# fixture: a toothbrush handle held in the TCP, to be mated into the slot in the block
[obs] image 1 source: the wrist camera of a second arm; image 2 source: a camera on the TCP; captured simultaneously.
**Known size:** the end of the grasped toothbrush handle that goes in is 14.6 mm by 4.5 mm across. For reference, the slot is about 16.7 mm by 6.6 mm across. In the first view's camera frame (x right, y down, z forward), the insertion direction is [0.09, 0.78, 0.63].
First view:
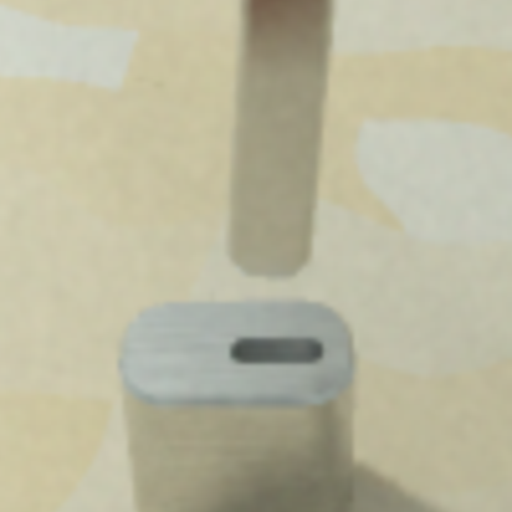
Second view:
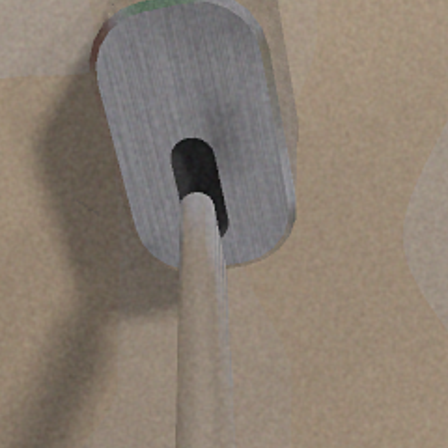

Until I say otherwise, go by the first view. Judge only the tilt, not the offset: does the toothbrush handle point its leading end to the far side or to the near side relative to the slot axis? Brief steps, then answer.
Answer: Leading end at (266, 272)
30 mm back along its center line: (277, 128)
If it were straight, that would be at (263, 135)
The difference has a component of 7.9 px to the far side
At about 3.89 px/mm, that's 7.9 / 3.89 = 2.0 mm
Its tail end leans asin(2.0 / 30) = 4° that way, so its leading end points to the near side
Answer: near side

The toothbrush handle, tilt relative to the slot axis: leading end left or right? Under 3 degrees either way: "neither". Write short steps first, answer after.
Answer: Leading end at (266, 272)
30 mm back along its center line: (277, 128)
If it were straight, that would be at (263, 135)
The difference has a component of 14.7 px right
At about 6.31 px/mm, that's 14.7 / 6.31 = 2.3 mm
Its tail end leans asin(2.3 / 30) = 4° that way, so its leading end points left
Answer: left

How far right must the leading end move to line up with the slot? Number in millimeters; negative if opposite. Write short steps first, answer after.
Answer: Leading end at (266, 272), slot at (276, 350)
Gap along the axis ≈ 17.0 mm
Pushed straight in, it lands at (268, 341)
Its miss has a component of 7.6 px left
Scale that way ≈ 5.67 px/mm
Offset = 7.6 / 5.67 = 1.3 mm
Answer: 1.3

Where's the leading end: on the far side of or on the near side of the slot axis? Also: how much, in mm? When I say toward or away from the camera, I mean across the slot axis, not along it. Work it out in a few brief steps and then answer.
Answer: The first view: leading end at (266, 272), slot at (276, 350)
The second view: leading end at (203, 228), slot at (200, 191)
Let g be the gap along the axis, d the offset away from the first view's camera, and s the offset to the right in the first view
s ≈ -1.3 mm
In the first view it looks 13.2 mm out along the axis: 0.69 g + 0.72 d = 13.2
In the second view it looks 1.4 mm across the axis (right is positive): 0.93 d + 0.38 s = 1.4
Solving: g = 17.0 mm, d = 2.0 mm
Answer: far side, 2.0 mm

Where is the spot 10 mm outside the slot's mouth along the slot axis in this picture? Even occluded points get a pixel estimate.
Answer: (275, 310)

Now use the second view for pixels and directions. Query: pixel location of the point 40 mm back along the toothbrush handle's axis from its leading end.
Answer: (206, 403)

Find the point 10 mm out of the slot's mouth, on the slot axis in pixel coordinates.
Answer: (194, 218)

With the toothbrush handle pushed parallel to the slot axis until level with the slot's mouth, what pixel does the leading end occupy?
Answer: (212, 180)
